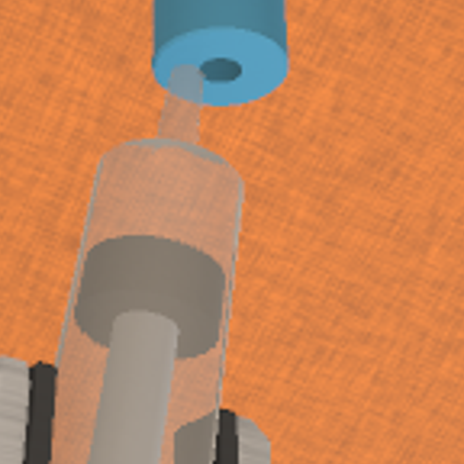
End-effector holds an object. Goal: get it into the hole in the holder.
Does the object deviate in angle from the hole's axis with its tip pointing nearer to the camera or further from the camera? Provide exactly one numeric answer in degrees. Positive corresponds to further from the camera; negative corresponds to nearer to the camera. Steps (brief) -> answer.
If it were straight, the object would be seen about 56° from end-on
It's seen about 53° from end-on
Its rear end leans 56 - 53 = 3° nearer to the camera, so its tip points further from the camera
So: +3
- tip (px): (187, 74)
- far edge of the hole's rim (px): (220, 82)
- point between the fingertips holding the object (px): (119, 398)
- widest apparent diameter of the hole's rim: 43 px
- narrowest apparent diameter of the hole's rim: 24 px
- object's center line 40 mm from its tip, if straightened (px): (186, 418)
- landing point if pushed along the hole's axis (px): (187, 69)
